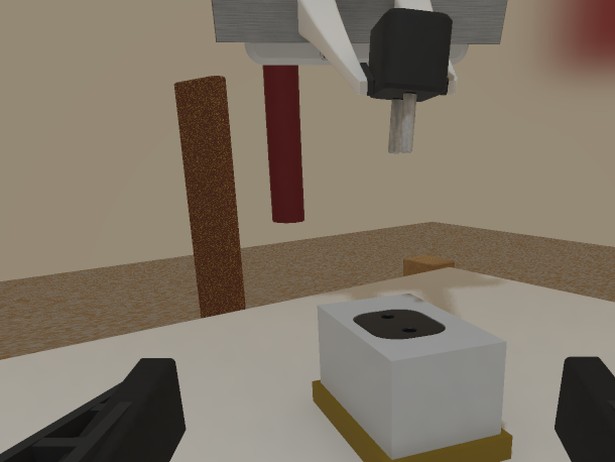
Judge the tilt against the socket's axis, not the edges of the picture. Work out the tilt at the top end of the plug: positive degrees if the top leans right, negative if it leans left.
+4.5°

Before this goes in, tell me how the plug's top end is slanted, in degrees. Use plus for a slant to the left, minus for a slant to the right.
-4.5°

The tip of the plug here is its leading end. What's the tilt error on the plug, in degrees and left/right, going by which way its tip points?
4.5° left

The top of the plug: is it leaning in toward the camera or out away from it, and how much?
Out away from the camera, 3.3 degrees
